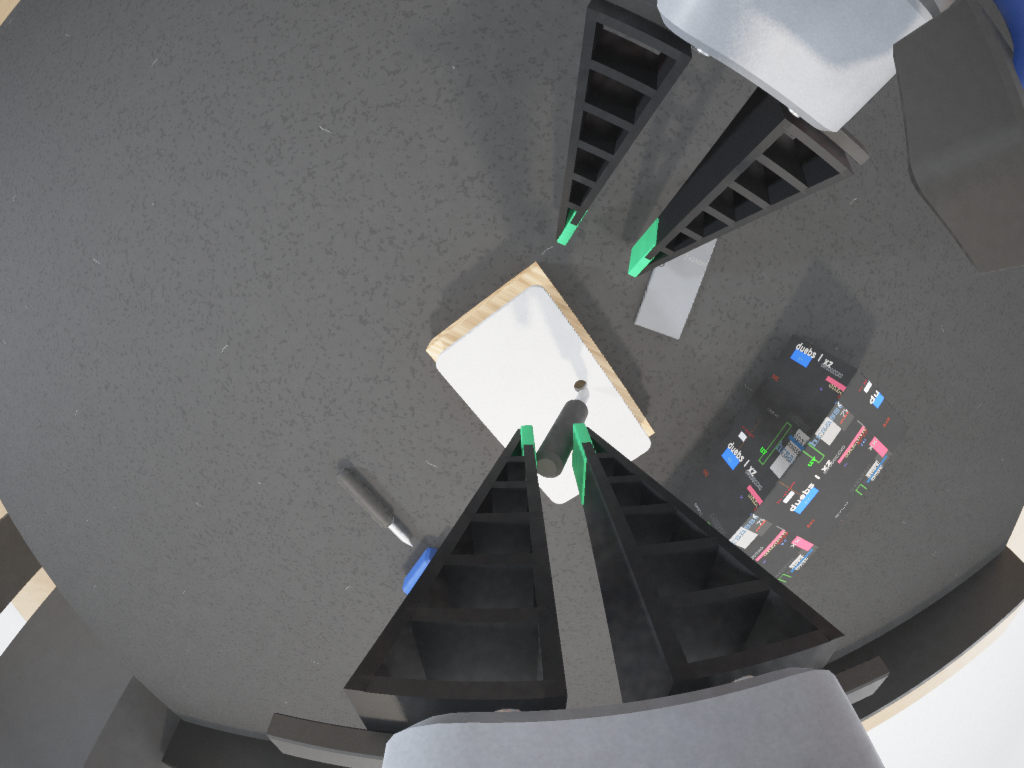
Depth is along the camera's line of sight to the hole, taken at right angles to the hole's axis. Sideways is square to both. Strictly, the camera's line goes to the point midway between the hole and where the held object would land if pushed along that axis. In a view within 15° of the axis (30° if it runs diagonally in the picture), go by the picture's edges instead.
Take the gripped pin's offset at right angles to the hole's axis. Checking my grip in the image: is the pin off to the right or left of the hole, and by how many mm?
Right, 2.5 mm
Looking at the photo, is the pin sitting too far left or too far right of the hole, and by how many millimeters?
Too far right, 2.5 mm
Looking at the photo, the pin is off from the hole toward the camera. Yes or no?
No
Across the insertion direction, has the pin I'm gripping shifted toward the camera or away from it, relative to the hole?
It has shifted away from the camera.
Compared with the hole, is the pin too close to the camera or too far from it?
Too far
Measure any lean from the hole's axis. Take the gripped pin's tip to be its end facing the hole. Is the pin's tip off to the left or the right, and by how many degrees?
The right, 18.9°
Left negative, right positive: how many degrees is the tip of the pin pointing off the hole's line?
18.9°
